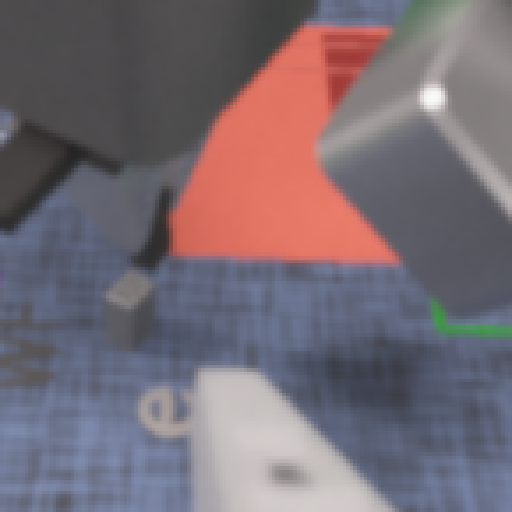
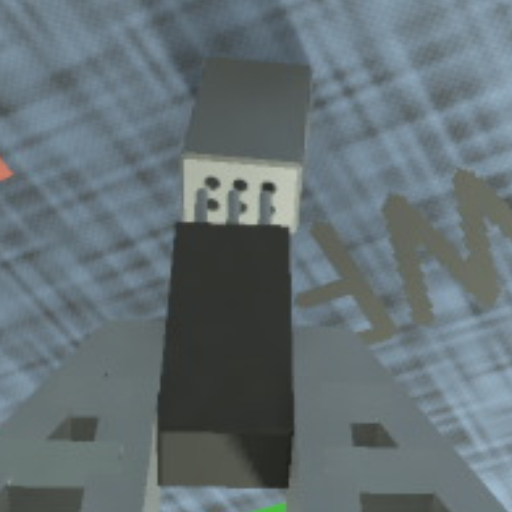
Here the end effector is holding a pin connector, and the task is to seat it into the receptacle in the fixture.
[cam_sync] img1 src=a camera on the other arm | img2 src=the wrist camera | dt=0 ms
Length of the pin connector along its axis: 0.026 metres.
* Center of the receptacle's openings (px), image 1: (131, 287)
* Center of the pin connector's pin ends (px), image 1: (152, 272)
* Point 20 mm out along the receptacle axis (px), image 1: (131, 227)
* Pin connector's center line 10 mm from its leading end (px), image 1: (150, 244)
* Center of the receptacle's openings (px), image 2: (239, 196)
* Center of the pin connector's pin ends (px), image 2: (233, 206)
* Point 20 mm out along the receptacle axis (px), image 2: (210, 354)
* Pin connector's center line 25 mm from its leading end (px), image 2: (224, 445)
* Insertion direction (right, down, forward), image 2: [0.05, -0.65, 0.76]
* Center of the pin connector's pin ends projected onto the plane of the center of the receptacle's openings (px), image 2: (245, 141)
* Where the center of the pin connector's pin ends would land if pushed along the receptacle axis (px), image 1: (151, 299)

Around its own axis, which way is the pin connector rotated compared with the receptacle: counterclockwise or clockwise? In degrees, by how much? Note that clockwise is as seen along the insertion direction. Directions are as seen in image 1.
Clockwise, 0.4°

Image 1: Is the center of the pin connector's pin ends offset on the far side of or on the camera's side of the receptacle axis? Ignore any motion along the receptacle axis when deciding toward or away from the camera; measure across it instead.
Camera's side

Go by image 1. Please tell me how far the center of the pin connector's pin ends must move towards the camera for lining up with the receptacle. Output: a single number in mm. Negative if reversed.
-3.7
